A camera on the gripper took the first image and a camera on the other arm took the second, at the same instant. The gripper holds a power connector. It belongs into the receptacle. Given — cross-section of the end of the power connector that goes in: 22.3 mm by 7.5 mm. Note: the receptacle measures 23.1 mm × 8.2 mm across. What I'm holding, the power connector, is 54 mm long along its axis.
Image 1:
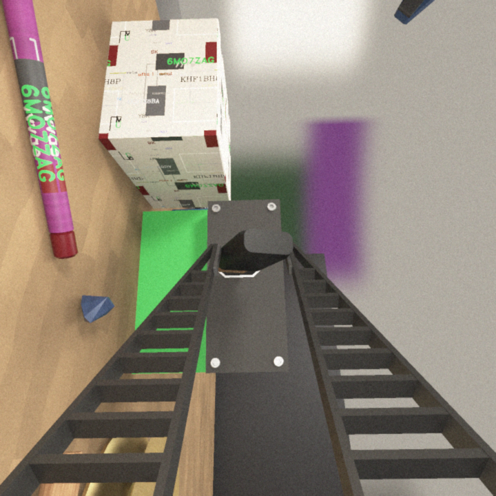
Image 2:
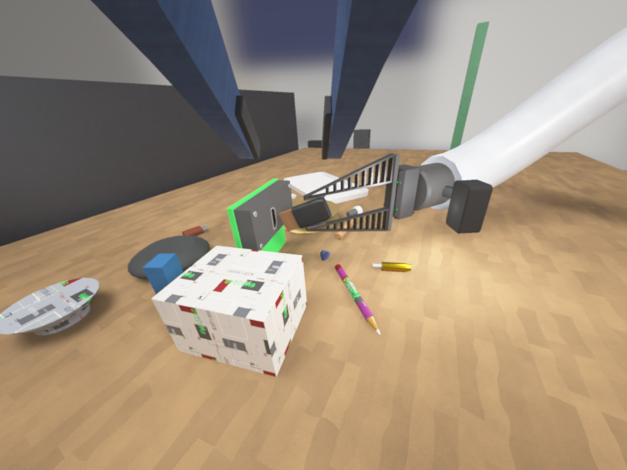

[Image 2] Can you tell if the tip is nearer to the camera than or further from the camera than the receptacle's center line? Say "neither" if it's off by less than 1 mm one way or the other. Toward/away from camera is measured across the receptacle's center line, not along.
further
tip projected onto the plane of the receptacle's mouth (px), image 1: (231, 269)
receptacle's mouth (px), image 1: (239, 268)
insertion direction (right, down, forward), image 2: [-0.96, -0.08, 0.26]
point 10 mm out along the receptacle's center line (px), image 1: (238, 265)
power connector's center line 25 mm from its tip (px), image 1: (245, 256)
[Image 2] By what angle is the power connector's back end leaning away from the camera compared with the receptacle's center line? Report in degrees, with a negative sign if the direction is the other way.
-9
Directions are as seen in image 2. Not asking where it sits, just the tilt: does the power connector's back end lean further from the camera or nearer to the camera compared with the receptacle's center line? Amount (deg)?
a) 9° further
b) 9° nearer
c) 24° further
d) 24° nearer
b
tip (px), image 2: (284, 221)
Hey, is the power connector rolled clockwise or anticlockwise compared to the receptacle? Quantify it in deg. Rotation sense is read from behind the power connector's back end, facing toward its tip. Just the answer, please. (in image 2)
0°
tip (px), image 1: (230, 266)
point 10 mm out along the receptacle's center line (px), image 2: (282, 218)
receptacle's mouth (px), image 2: (274, 217)
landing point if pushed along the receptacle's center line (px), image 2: (274, 221)
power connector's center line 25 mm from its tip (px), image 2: (303, 215)
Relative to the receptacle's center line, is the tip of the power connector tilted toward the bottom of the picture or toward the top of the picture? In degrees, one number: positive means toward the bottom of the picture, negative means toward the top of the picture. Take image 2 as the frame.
+20
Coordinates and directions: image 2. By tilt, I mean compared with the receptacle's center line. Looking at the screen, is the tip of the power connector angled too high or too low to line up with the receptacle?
Too low
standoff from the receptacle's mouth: 11.6 mm
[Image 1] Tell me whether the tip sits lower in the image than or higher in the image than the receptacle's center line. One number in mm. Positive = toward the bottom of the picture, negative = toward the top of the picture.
+0.8
